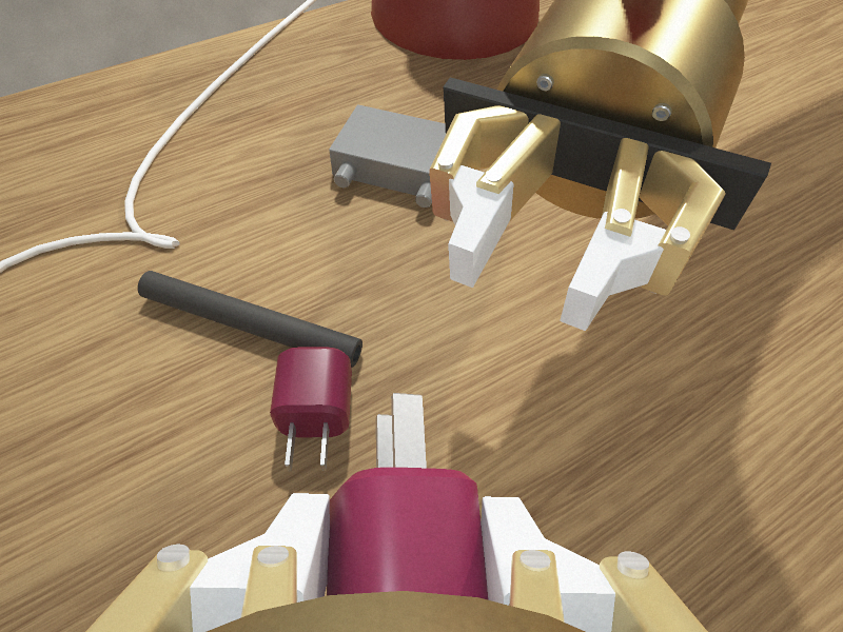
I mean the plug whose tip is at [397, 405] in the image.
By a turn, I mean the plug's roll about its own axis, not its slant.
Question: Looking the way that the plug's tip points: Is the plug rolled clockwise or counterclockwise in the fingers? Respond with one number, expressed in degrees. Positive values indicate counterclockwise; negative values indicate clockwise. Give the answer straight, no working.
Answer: -17.0
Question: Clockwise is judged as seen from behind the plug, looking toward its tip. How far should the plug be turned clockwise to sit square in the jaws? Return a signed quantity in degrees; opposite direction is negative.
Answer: -17.0
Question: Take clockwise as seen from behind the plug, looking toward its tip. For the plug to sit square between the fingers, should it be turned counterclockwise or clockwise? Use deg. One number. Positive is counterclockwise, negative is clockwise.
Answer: 17.0
